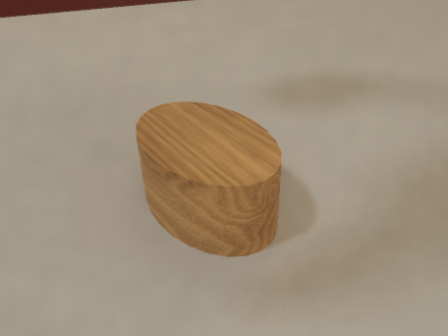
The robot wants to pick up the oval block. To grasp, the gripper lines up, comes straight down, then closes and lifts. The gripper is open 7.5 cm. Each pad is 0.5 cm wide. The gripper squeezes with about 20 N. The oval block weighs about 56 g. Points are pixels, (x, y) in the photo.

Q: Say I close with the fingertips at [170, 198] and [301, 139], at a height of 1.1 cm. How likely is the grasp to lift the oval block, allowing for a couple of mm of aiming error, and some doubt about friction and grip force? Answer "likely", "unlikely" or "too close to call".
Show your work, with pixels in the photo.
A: Way in: a finger hits the oval block at [161, 151].
Answer: unlikely
